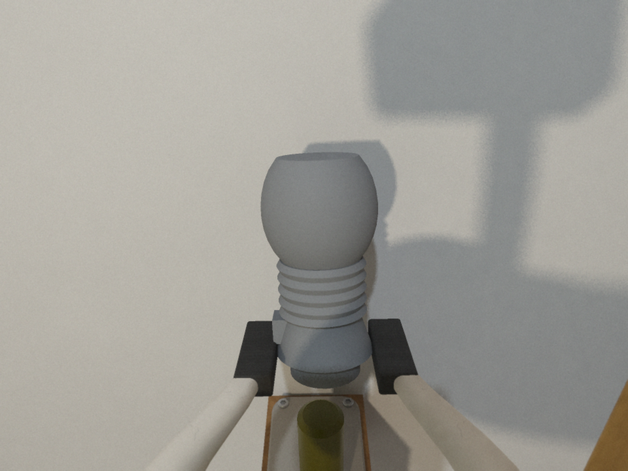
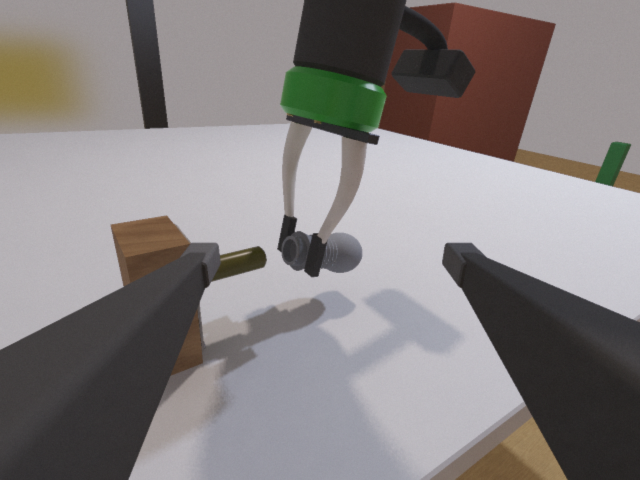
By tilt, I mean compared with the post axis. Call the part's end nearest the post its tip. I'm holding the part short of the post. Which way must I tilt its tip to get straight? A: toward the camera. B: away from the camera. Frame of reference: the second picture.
B
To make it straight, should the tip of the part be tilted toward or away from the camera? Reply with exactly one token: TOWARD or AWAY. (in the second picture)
AWAY
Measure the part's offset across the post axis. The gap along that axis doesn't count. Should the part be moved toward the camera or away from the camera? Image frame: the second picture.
away from the camera
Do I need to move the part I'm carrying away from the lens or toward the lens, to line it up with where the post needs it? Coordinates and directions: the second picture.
I need to move it away from the lens.
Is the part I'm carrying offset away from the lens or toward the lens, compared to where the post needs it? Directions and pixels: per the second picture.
It's offset toward the lens.
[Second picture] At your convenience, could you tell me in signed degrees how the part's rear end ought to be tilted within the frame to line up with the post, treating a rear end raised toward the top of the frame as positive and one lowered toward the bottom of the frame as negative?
+13°
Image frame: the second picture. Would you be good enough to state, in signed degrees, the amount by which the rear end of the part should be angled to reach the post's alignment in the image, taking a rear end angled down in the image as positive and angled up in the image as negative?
-13°
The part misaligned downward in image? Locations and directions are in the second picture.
Yes
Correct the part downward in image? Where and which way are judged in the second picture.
No
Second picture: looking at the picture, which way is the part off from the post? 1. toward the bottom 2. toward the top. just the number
1
